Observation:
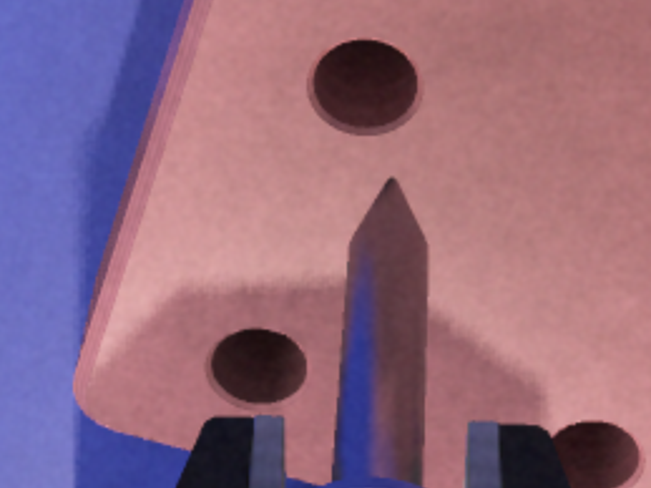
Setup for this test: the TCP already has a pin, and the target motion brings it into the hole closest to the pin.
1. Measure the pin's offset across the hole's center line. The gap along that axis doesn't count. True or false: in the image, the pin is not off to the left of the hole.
True
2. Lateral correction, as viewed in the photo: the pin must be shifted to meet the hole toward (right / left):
Left
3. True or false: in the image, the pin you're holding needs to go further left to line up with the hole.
True
